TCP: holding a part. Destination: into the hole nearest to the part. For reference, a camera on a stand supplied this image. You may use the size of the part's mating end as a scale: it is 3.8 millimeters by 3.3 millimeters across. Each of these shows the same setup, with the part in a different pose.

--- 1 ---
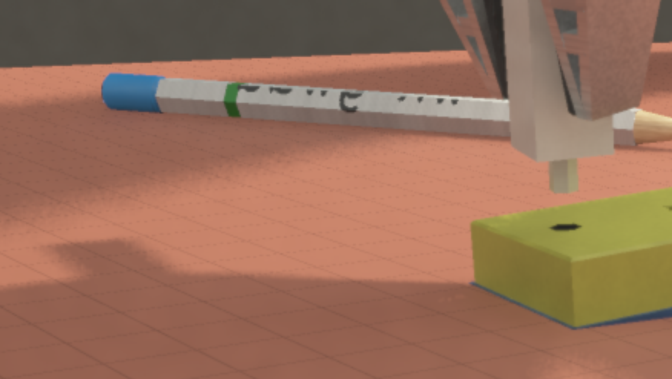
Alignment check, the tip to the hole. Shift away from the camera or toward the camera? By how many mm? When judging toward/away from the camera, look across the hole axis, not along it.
Toward, 1.9 mm

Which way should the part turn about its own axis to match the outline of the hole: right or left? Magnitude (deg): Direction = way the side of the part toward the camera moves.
Right, 11°
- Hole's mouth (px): (565, 227)

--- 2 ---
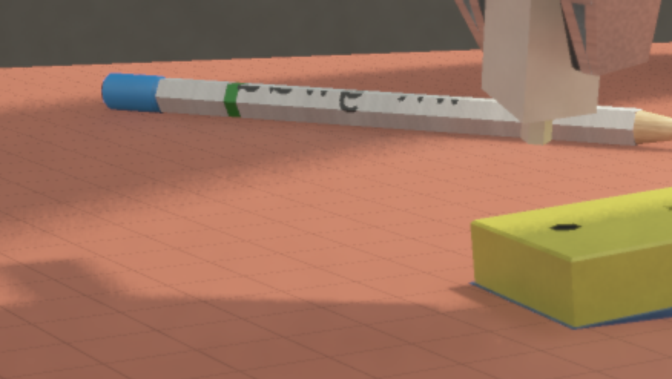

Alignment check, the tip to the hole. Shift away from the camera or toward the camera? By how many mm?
Away, 2.0 mm

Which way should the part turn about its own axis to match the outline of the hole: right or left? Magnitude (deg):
0°
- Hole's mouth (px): (565, 227)

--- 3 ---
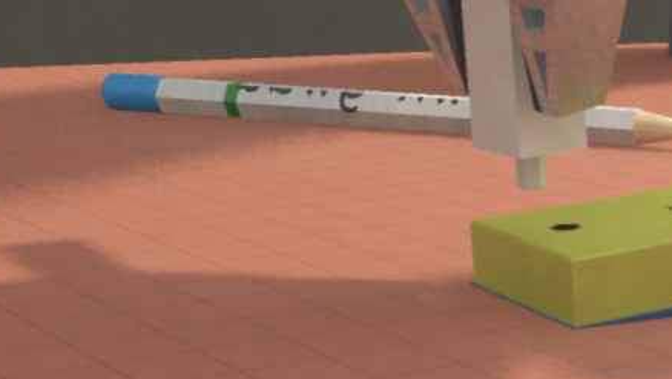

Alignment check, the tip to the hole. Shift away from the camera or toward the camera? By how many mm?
Toward, 2.6 mm

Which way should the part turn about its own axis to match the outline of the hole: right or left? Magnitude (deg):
Left, 5°
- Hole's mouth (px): (565, 227)
